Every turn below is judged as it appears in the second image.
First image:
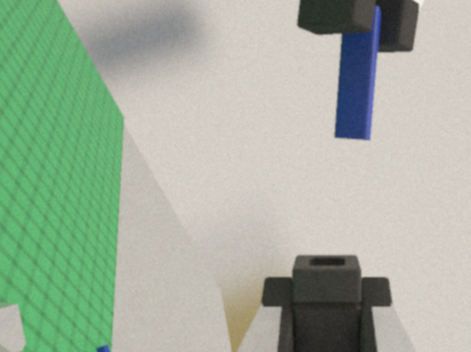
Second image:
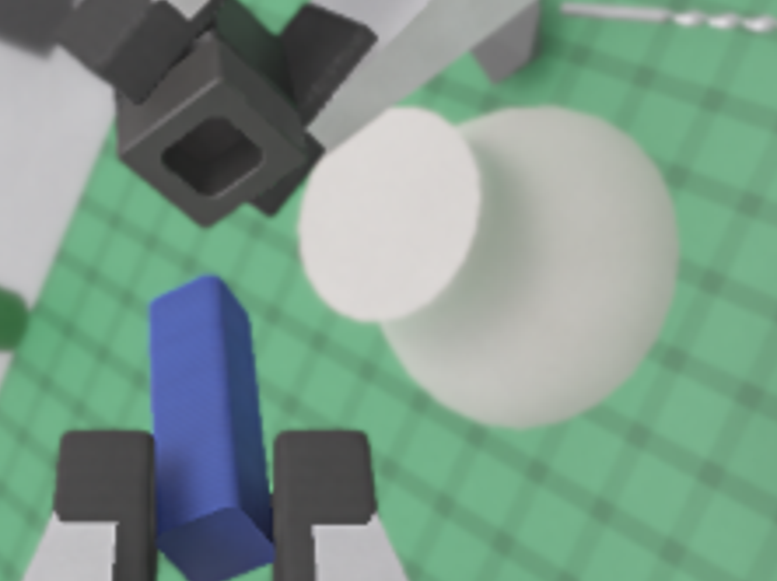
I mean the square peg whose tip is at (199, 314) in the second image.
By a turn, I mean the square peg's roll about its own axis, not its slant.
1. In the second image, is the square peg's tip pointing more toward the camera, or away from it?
away
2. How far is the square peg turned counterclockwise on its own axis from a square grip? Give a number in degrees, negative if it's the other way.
29
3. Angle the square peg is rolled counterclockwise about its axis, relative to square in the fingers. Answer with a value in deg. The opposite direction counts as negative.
29
